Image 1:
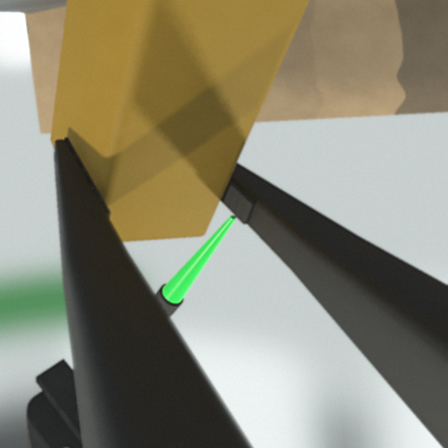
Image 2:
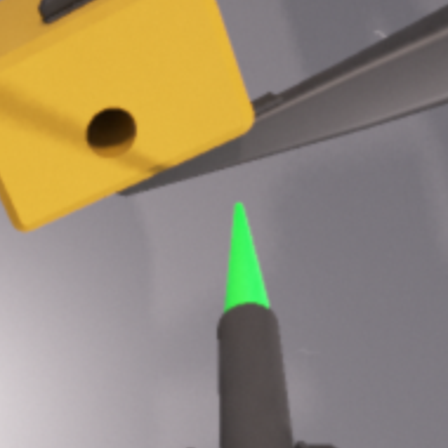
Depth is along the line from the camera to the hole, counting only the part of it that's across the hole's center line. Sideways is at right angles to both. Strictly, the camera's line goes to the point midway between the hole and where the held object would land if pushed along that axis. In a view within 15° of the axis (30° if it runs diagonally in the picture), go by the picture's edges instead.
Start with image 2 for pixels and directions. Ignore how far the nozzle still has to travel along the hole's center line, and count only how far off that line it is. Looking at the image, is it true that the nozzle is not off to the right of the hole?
No
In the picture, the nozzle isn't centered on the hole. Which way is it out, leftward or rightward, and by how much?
Rightward, 24.3 mm
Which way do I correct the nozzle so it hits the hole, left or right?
left
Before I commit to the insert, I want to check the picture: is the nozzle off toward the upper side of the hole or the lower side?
It's off toward the lower side in the picture.
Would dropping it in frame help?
No
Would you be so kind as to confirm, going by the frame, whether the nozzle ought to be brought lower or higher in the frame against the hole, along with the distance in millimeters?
Higher, 12.5 mm
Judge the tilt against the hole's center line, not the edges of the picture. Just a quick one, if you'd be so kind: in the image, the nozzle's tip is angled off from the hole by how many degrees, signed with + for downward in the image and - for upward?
-4.7°
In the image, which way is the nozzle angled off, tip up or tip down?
Tip up
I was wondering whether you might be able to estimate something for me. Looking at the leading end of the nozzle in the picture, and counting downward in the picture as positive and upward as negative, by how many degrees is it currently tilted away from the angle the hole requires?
-4.7°
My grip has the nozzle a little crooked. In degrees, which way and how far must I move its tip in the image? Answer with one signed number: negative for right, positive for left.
9.5°
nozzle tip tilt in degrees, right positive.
9.5
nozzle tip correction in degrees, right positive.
-9.5
